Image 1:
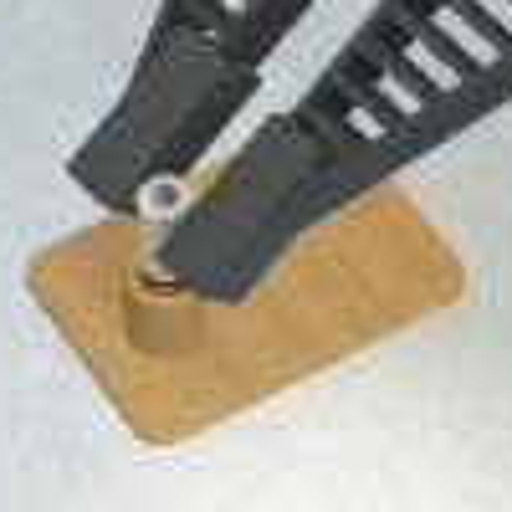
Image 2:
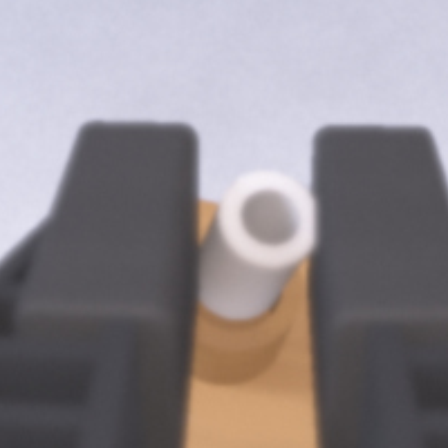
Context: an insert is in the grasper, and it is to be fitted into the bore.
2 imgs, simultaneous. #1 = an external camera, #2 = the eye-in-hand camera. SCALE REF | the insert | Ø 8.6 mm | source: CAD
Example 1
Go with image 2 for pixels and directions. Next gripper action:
Tilt the insert's back end 6 deg left, pivoting on its lower end. Then slide it straight in.
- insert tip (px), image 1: [168, 259]
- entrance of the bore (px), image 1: [167, 272]
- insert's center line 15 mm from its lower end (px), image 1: [164, 196]
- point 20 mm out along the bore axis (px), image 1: [169, 196]
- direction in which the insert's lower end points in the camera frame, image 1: [0.03, 0.65, 0.76]
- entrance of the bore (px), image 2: [234, 284]
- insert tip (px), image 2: [236, 275]
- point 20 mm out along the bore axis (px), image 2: [253, 205]
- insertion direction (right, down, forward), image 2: [-0.10, 0.52, 0.85]
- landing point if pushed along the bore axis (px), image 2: [233, 286]
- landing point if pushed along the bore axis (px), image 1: [168, 272]
